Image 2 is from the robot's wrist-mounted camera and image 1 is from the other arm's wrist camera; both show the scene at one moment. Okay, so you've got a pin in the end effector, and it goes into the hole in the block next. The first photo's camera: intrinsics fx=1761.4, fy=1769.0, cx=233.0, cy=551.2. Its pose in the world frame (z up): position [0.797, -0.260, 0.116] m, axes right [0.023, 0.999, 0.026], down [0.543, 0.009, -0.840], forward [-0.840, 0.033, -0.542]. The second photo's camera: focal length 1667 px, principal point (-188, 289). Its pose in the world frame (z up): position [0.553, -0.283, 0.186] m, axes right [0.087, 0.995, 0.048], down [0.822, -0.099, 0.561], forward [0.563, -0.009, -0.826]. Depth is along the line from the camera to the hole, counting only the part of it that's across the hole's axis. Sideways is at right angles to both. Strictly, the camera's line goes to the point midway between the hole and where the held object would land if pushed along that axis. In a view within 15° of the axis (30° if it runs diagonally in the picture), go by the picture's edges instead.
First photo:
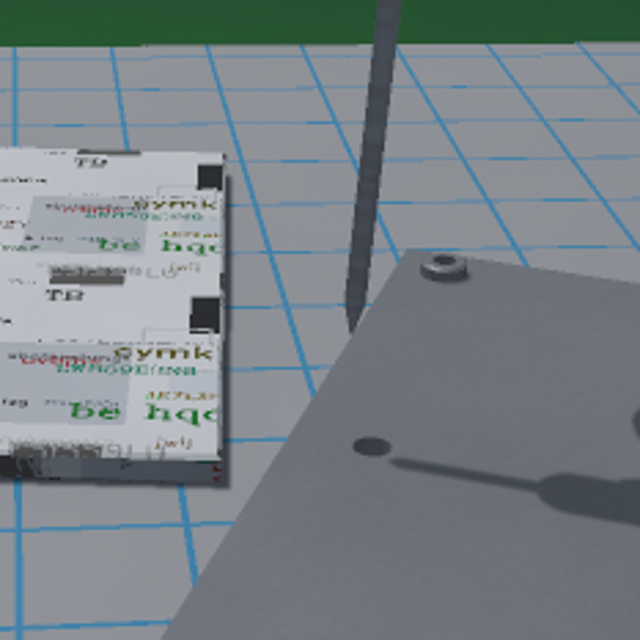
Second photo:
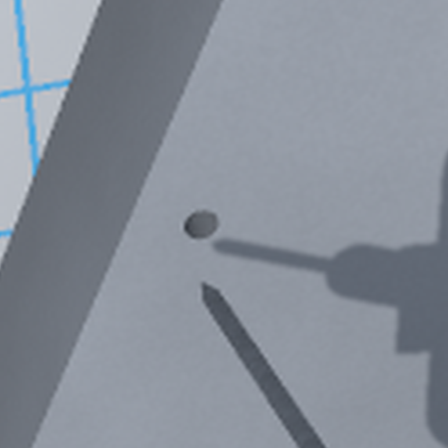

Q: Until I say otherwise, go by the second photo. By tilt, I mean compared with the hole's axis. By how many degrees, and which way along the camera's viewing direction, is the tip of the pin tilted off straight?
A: 5° away from the camera
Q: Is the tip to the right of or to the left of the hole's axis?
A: left
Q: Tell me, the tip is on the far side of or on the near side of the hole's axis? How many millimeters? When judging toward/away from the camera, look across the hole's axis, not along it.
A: 1 mm to the near side
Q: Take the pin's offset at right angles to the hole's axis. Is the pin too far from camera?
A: No
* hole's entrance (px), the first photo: (372, 446)
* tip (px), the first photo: (351, 334)
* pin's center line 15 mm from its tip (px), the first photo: (370, 169)
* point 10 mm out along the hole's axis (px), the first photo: (379, 350)
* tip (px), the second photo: (202, 283)
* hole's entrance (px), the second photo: (201, 225)
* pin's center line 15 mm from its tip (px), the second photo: (250, 355)
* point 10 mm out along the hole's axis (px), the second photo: (224, 276)
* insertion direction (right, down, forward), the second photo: [-0.05, -0.56, 0.83]
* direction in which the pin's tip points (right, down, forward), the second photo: [-0.09, -0.45, 0.89]
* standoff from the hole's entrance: 11 mm
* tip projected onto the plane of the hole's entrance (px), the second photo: (177, 224)
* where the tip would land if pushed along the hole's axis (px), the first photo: (343, 444)
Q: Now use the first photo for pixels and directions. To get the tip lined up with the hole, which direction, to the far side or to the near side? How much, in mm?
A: 0 mm
